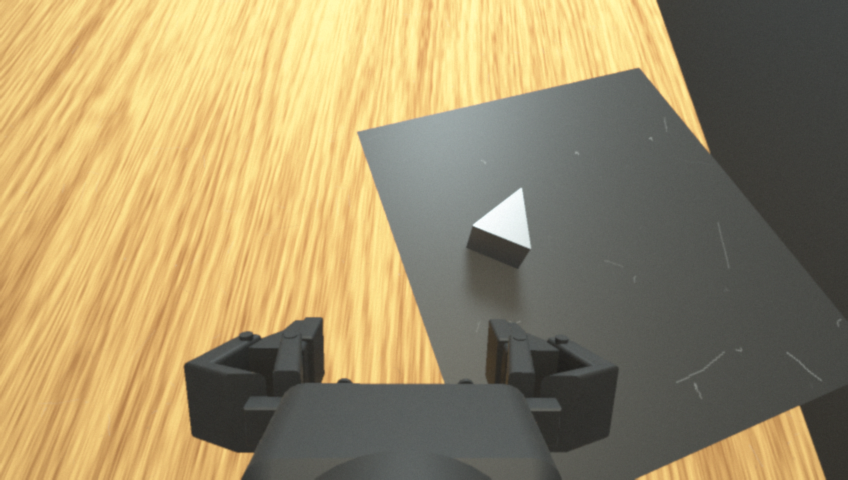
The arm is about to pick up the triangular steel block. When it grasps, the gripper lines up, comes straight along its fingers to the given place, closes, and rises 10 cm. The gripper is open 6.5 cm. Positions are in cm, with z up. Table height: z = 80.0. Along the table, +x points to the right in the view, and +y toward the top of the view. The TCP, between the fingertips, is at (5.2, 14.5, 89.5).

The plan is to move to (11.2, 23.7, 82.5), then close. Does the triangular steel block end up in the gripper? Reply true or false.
true

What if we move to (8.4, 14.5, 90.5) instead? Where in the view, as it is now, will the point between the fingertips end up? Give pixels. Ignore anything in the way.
(489, 342)

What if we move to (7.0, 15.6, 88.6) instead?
(448, 327)

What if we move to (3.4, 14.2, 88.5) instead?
(363, 359)

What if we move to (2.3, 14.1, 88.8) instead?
(335, 361)
